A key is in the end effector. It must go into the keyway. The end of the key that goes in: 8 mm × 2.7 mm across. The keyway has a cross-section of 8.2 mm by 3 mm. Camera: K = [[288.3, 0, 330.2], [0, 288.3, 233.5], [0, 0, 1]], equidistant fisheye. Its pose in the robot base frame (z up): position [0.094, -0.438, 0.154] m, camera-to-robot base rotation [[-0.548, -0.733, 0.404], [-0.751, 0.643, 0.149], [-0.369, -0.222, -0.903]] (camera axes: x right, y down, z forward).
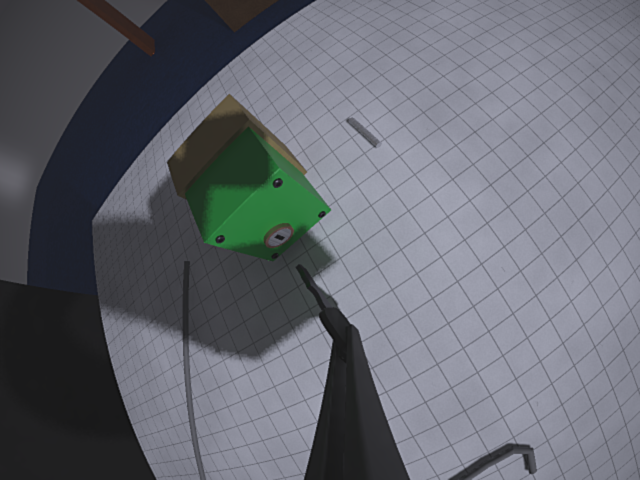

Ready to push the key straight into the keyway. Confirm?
Yes. It's lined up and straight, so push it straight in.
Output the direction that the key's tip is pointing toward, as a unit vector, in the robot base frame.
[1.00, 0.00, 0.00]
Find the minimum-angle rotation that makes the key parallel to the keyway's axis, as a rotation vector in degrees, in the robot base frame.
[0, 0, 0]
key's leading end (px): [298, 265]
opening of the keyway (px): [279, 237]
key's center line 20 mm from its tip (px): [319, 297]
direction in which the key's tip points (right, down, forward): [-0.55, -0.73, 0.40]
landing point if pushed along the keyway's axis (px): [280, 237]
